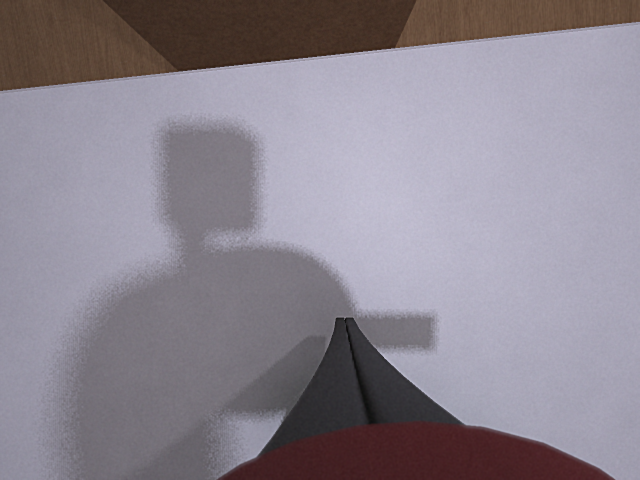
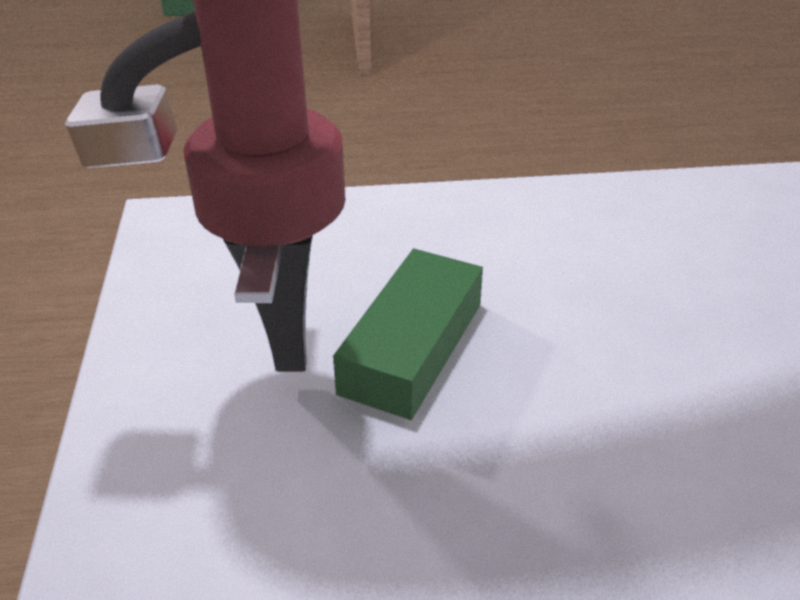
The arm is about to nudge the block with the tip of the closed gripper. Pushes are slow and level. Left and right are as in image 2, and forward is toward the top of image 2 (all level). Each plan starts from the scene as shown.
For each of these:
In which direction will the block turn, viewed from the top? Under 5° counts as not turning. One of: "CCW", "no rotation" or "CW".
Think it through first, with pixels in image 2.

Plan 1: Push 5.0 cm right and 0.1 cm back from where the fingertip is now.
Center of mass: [412, 328]
Path: [291, 368] to [377, 368]
Looking along the push, its line passes 2.8 cm right of the center of mass.
Pushing on the right turns it counterclockwise.
Answer: CCW

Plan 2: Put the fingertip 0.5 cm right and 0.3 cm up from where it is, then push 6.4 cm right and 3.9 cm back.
Center of mass: [412, 328]
Path: [300, 363] to [412, 414]
Looking along the push, its line passes 5.6 cm right of the center of mass.
Pushing on the right turns it counterclockwise.
Answer: CCW

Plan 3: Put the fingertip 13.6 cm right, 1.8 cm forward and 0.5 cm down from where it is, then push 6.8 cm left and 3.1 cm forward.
Center of mass: [412, 328]
Path: [523, 352] to [409, 318]
Looking along the push, its line passes 1.9 cm right of the center of mass.
Pushing on the right turns it counterclockwise.
Answer: CCW

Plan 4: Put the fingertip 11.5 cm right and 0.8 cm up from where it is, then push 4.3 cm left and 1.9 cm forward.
Center of mass: [412, 328]
Path: [492, 356] to [417, 334]
Looking along the push, its line passes 0.6 cm left of the center of mass.
Pushing on the left turns it clockwise.
Answer: CW

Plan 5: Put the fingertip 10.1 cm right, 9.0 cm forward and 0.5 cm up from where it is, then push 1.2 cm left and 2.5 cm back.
Center of mass: [412, 328]
Path: [458, 264] to [440, 288]
The line of the push goes through the center of mass.
That leaves almost no lever to turn it.
Answer: no rotation
